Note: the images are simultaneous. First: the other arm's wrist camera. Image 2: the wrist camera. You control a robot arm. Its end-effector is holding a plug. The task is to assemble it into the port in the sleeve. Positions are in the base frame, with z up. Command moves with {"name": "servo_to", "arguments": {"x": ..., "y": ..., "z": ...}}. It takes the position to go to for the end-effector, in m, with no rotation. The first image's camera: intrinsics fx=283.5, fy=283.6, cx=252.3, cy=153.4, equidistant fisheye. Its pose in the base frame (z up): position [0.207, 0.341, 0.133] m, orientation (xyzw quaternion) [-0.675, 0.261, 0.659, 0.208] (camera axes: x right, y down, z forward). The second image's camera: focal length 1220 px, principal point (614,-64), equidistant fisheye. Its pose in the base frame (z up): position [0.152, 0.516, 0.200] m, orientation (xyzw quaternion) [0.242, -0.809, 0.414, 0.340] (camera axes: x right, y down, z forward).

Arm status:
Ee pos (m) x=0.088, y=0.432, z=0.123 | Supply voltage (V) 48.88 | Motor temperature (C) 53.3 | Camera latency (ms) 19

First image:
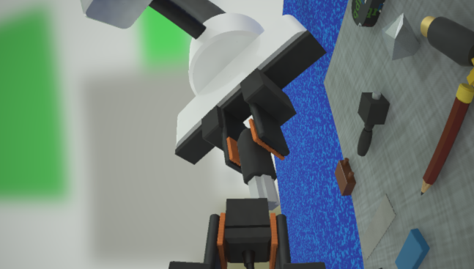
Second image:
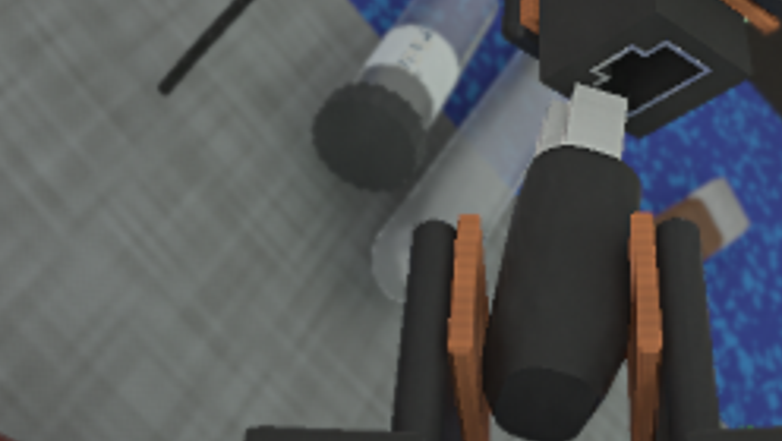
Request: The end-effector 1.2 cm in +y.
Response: {"name": "servo_to", "arguments": {"x": 0.088, "y": 0.444, "z": 0.123}}

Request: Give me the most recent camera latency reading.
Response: 19 ms

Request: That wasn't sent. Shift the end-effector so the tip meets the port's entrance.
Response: {"name": "servo_to", "arguments": {"x": 0.088, "y": 0.430, "z": 0.132}}
